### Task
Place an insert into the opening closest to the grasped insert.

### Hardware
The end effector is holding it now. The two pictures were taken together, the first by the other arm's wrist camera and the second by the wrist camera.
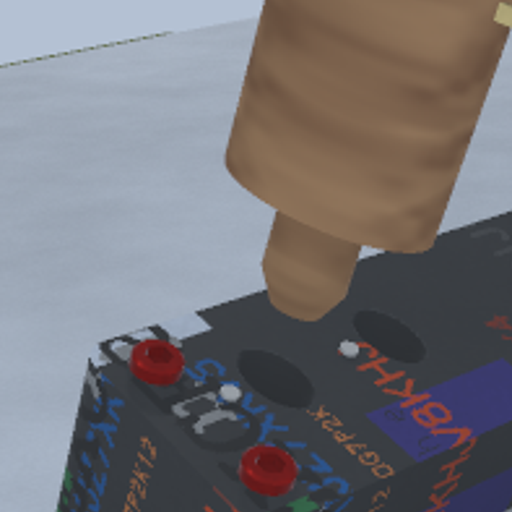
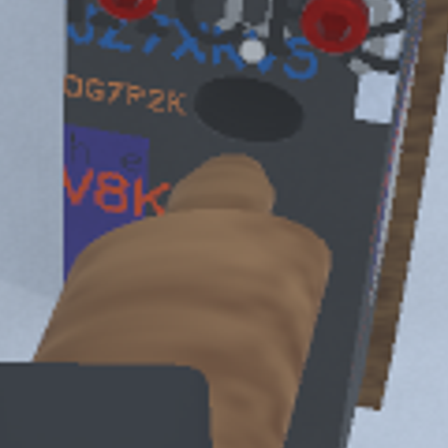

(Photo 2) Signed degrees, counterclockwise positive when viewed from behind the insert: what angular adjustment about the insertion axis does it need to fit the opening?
-24
